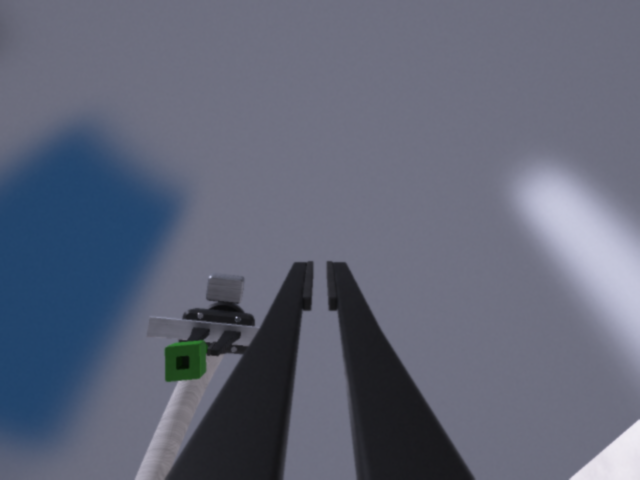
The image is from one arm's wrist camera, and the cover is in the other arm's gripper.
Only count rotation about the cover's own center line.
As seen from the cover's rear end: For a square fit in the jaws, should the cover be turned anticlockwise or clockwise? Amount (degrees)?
anticlockwise, 10°

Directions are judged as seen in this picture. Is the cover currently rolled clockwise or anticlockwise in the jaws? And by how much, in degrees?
anticlockwise, 10°

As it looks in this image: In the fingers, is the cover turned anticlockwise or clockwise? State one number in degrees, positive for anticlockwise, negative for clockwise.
10

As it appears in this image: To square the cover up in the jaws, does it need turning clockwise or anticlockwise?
clockwise
